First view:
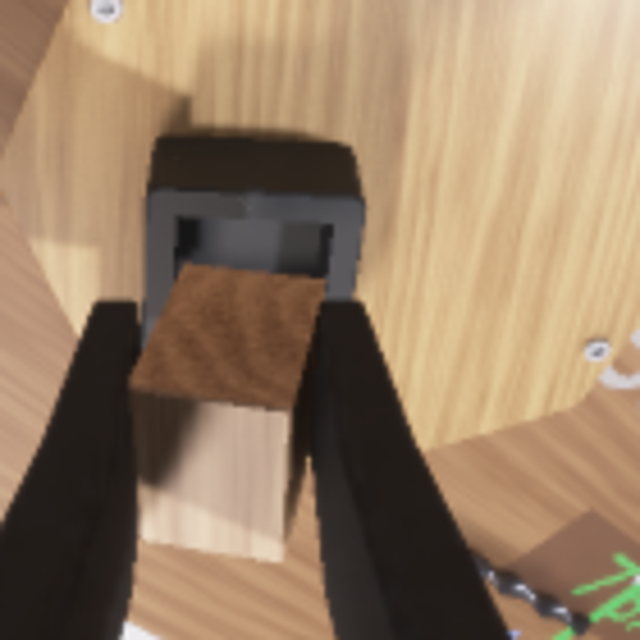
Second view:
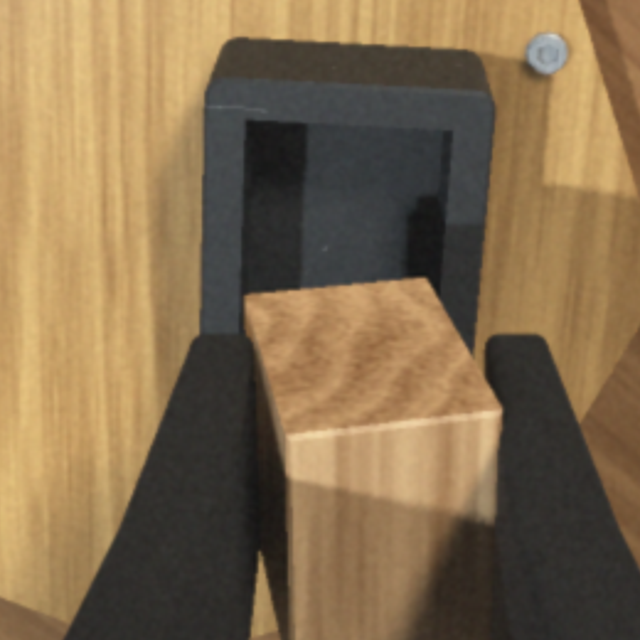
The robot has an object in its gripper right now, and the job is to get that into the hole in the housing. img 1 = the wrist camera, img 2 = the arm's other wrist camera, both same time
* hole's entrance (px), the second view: (342, 248)
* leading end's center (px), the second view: (336, 395)
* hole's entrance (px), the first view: (248, 303)
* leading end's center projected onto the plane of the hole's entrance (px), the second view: (339, 305)
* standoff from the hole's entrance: 16.6 mm
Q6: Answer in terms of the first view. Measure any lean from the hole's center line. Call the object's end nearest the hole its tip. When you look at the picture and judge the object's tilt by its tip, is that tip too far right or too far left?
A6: The tip is too far right.
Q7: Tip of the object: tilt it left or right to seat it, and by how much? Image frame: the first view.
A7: Left by 12°
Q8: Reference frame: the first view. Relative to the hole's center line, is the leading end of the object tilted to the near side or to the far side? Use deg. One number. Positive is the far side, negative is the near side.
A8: 1
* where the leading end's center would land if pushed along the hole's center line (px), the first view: (251, 264)
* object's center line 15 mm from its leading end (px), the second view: (375, 500)
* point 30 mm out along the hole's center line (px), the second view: (336, 418)
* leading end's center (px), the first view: (253, 348)
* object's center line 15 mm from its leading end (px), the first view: (223, 438)
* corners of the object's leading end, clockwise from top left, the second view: (243, 293), (424, 276), (421, 488), (251, 510)
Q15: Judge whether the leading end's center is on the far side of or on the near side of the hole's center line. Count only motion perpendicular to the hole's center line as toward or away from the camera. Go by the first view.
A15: near side
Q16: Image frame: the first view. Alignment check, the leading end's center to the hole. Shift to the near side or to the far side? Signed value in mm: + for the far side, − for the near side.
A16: 5.9
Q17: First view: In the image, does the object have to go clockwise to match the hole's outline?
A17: Yes.
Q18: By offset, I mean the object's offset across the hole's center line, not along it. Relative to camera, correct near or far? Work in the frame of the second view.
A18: Near
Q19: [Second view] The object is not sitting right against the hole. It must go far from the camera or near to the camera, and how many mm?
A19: Near to the camera, by 5.9 mm.
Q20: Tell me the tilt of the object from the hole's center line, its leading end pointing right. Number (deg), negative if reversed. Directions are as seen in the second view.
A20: -12
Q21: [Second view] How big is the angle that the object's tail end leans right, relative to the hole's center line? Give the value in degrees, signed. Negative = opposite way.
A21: 12
